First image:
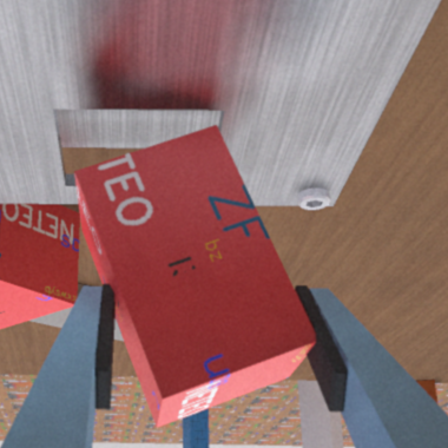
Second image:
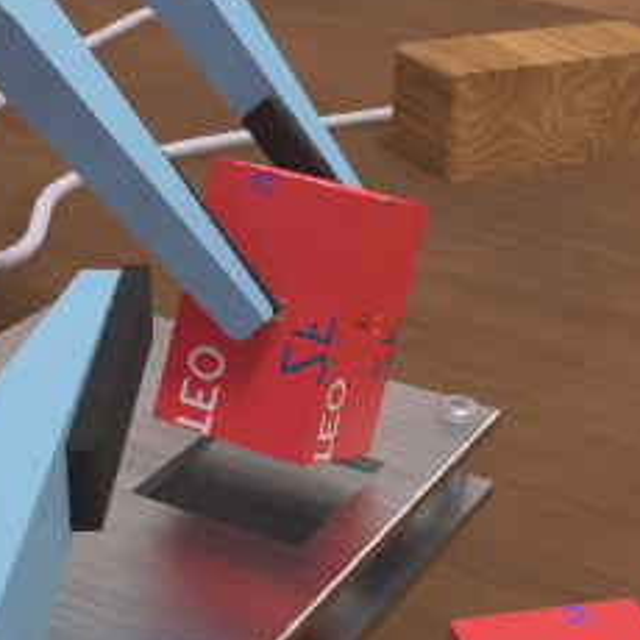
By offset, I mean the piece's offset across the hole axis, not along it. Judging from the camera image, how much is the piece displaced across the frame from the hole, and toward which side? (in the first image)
1 mm toward the right
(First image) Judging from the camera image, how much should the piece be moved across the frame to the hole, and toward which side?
1 mm toward the left
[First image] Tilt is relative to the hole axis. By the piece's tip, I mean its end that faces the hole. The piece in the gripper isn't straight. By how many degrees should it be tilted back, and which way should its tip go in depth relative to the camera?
2°, tip away from the camera
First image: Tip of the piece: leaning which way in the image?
Left
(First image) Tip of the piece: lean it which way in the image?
Right
